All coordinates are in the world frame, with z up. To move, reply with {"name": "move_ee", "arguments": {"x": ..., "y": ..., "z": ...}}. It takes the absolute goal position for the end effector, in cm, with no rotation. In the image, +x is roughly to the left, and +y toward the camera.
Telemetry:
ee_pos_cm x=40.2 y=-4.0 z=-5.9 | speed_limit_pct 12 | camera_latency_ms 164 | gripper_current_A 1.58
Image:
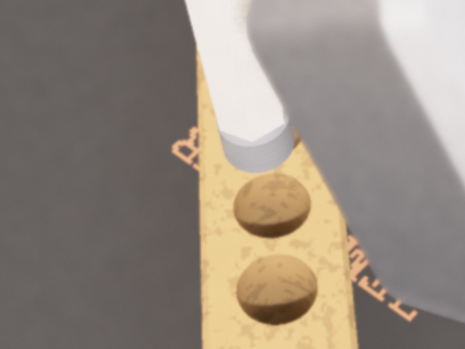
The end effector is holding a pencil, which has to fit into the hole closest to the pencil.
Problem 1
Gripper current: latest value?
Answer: 1.58 A
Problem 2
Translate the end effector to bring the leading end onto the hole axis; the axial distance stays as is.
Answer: {"name": "move_ee", "arguments": {"x": 40.2, "y": -4.0, "z": -5.9}}
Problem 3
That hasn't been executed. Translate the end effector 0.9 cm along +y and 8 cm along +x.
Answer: {"name": "move_ee", "arguments": {"x": 48.2, "y": -3.1, "z": -5.9}}
